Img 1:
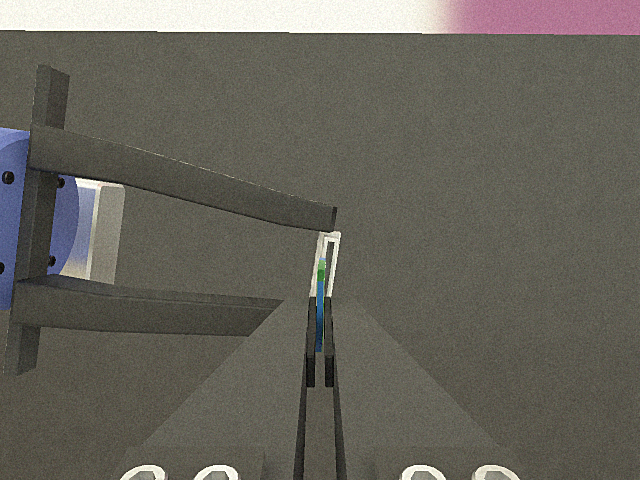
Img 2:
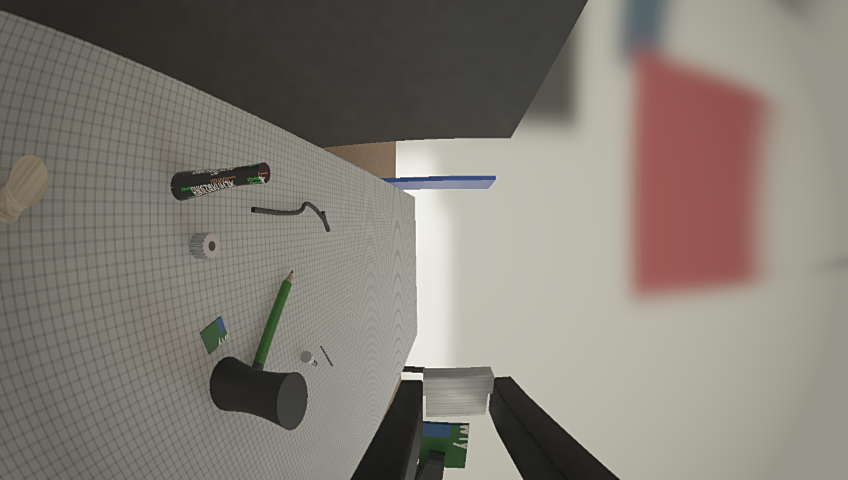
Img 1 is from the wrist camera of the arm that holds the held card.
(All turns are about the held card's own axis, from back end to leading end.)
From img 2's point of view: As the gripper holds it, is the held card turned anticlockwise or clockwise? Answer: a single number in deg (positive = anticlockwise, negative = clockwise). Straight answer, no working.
2

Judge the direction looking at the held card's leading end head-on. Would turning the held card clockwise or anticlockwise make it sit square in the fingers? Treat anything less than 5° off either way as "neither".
neither
